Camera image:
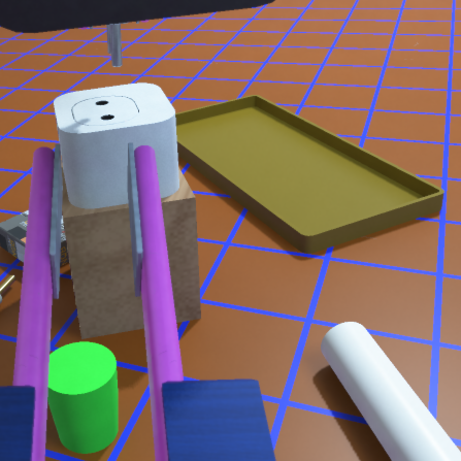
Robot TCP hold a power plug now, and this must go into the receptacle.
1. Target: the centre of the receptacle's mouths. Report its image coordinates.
[104, 109]
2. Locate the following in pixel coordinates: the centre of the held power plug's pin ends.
[115, 59]
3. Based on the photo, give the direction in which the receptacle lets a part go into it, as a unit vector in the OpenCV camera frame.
[0.09, 0.88, 0.46]
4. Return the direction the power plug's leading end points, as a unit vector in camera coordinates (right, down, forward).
[0.05, 0.89, 0.46]
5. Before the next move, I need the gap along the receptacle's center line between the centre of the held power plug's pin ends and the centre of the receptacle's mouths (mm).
23.8 mm
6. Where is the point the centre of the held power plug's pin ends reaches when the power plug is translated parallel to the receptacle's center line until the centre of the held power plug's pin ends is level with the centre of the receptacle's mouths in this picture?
[120, 111]
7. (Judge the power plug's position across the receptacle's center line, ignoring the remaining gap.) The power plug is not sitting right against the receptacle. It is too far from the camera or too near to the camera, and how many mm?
Too near to the camera, by 4.5 mm.
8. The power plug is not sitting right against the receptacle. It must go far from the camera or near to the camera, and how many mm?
Far from the camera, by 4.5 mm.
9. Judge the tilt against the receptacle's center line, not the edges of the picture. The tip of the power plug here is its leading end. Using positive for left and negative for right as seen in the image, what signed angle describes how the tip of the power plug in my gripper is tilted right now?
2°
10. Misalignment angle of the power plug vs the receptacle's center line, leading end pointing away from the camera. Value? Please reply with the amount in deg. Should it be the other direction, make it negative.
0
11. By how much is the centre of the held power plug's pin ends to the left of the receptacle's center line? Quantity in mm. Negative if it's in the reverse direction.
-6.8
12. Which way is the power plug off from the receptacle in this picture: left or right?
right
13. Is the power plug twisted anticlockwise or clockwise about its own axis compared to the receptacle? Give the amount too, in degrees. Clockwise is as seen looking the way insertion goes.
Clockwise, 3°
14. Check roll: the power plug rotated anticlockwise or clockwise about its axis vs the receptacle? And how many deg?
Clockwise, 3°
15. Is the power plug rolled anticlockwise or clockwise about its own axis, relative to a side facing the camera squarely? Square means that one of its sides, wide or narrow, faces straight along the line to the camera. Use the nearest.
Anticlockwise
